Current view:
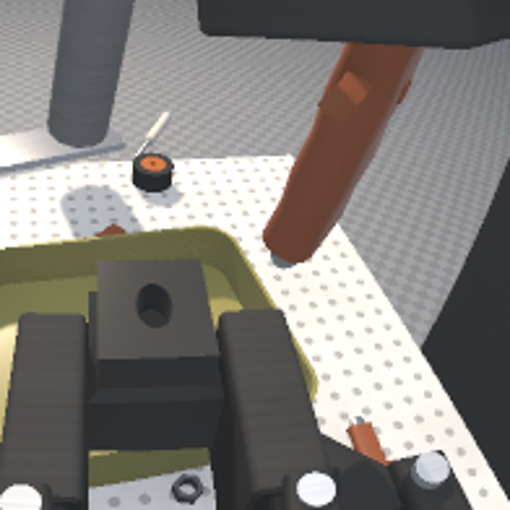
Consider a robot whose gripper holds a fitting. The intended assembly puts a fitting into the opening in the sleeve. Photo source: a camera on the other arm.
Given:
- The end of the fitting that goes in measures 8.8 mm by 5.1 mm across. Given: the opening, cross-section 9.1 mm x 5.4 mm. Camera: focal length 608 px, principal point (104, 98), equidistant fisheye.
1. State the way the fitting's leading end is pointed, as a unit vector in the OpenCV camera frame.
[-0.12, 0.78, 0.61]
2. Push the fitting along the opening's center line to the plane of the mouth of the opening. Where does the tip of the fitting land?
(271, 324)
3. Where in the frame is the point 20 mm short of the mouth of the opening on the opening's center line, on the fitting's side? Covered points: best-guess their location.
(161, 193)
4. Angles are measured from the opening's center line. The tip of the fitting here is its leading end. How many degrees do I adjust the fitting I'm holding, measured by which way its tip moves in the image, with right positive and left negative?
9°
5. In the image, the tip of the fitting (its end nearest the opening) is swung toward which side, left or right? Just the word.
left
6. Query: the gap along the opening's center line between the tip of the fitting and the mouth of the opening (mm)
14 mm
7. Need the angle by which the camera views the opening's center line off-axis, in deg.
44 degrees
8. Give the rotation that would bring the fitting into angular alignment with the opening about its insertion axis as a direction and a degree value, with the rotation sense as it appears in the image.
anticlockwise 42 deg
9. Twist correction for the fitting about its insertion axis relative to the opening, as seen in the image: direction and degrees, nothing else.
counterclockwise 42°
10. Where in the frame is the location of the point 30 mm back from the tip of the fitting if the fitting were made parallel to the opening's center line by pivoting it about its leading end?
(331, 27)
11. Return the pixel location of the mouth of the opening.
(154, 305)
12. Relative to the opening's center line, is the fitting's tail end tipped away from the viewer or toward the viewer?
toward
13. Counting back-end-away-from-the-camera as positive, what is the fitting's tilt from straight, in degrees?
-10 degrees
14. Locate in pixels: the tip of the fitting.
(289, 250)
